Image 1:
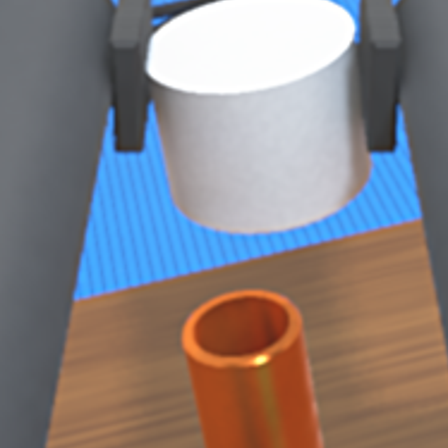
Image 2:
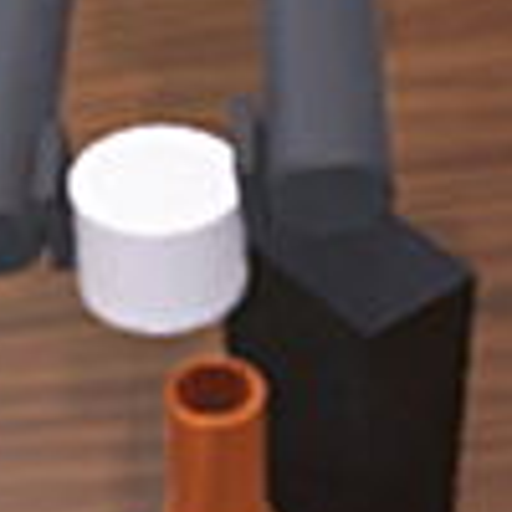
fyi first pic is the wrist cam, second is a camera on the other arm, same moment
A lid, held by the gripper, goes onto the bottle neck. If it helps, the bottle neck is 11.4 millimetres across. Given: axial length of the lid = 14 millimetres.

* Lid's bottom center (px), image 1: (271, 178)
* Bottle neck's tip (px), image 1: (241, 325)
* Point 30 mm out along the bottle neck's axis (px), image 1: (187, 45)
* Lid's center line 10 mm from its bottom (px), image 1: (254, 80)
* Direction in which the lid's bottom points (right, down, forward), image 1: [0.15, 0.90, 0.41]
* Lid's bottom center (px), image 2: (162, 279)
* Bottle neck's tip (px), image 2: (213, 389)
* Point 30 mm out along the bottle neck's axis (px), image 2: (207, 182)
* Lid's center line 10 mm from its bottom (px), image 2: (158, 207)
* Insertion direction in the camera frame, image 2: [0.05, 0.70, 0.71]
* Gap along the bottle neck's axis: 16 mm
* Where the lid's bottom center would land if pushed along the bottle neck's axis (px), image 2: (168, 385)
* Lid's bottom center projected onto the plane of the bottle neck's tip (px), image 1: (296, 323)

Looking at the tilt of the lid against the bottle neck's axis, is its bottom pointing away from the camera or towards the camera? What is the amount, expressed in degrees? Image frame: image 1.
0°

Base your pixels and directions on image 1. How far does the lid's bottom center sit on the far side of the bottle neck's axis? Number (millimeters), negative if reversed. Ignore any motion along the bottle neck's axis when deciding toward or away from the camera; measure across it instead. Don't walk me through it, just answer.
-1

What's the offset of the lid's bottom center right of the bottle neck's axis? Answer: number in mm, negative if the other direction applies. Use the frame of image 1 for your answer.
+5

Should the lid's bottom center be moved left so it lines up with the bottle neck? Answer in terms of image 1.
Yes
